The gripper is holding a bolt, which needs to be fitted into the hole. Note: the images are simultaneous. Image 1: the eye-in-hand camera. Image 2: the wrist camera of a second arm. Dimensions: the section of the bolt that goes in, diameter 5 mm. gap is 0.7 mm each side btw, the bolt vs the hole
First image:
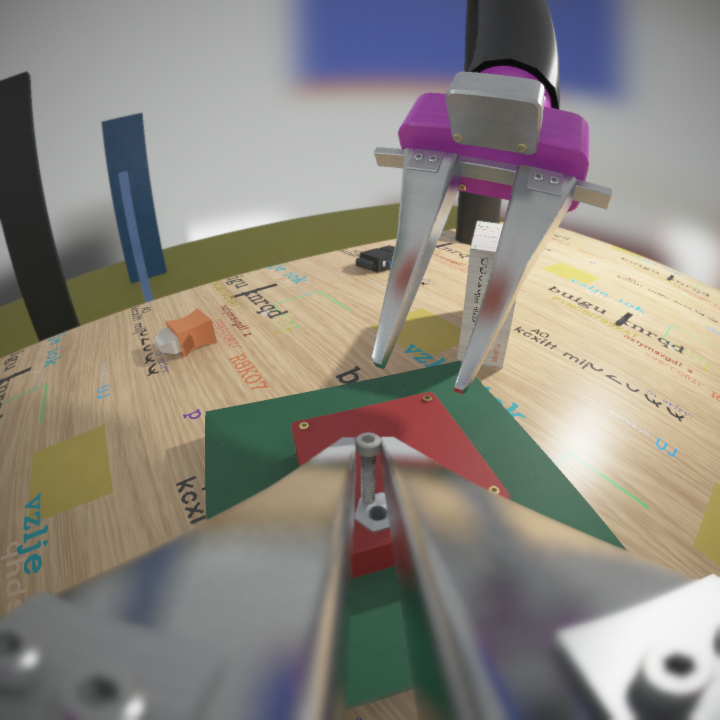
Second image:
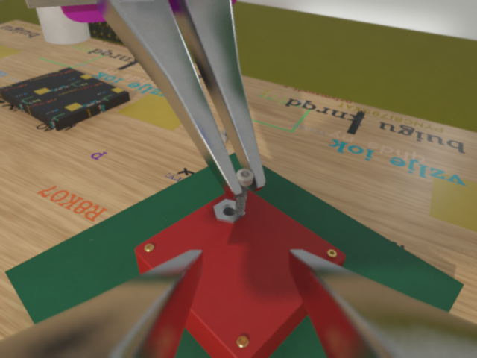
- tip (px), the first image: (367, 500)
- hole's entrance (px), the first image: (377, 511)
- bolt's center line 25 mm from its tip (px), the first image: (368, 444)
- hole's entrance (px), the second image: (229, 209)
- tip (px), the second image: (239, 212)
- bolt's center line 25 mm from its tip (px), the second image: (244, 177)
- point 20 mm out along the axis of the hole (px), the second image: (230, 179)
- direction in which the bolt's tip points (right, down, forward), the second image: [-0.10, 0.70, 0.71]
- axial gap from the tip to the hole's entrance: 0.1 cm
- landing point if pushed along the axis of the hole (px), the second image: (239, 213)
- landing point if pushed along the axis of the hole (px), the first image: (367, 501)
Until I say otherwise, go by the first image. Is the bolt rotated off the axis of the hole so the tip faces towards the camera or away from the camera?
towards
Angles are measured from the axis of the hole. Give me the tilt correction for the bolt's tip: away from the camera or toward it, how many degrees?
Away from the camera, 8°
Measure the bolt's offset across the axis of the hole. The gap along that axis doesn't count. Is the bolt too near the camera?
No
